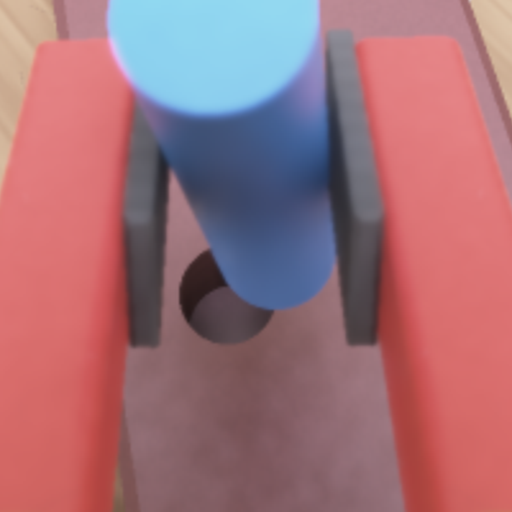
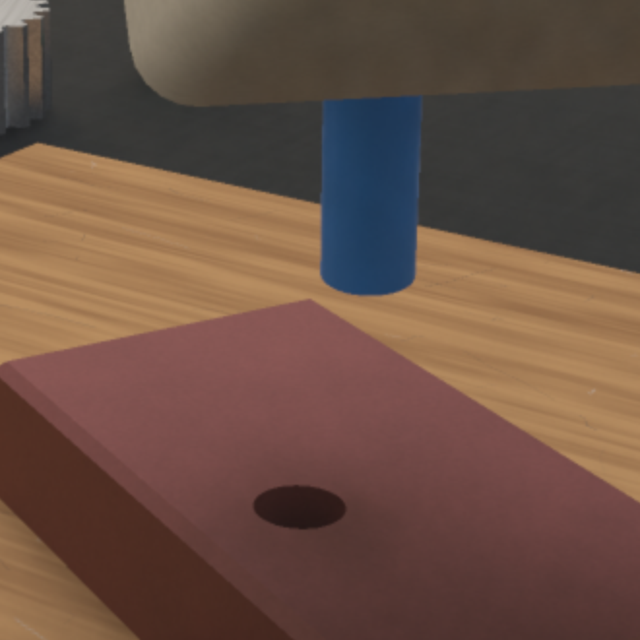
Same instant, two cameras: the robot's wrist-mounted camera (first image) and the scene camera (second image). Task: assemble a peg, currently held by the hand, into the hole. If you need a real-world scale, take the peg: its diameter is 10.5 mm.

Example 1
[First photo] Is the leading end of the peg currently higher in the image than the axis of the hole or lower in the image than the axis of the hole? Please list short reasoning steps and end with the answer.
Bottom at [276, 247], hole at [228, 293]
Gap along the axis ≈ 30.5 mm
Pushed straight in, it lands at [278, 334]
Its miss has a component of 41.8 px toward the bottom of the picture
Scale that way ≈ 9.31 px/mm
Offset = 41.8 / 9.31 = 4.5 mm
So: lower

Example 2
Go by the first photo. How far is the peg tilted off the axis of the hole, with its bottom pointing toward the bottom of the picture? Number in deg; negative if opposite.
-5

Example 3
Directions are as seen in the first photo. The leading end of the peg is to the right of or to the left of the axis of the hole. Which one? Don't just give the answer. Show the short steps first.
Bottom at [276, 247], hole at [228, 293]
Gap along the axis ≈ 30.5 mm
Pushed straight in, it lands at [278, 334]
Its miss has a component of 50.2 px right
Scale that way ≈ 9.08 px/mm
Offset = 50.2 / 9.08 = 5.5 mm
So: right

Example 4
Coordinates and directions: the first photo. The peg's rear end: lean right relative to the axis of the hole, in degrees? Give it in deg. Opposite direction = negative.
-3
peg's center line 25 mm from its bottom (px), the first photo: [255, 170]
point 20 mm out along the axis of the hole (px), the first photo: [219, 236]
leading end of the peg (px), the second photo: [367, 273]
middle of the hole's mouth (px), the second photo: [299, 506]
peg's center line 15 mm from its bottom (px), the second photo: [371, 150]
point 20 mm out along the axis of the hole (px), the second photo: [304, 350]
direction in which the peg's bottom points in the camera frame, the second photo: [0.03, 0.90, 0.44]
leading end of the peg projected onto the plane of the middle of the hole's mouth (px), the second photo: [357, 517]

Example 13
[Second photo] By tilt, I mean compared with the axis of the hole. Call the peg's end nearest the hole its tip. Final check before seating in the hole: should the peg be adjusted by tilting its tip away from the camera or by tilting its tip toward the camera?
It should be adjusted by tilting its tip 6° toward the camera.

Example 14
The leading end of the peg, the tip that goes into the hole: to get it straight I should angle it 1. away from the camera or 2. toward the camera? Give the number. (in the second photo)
2
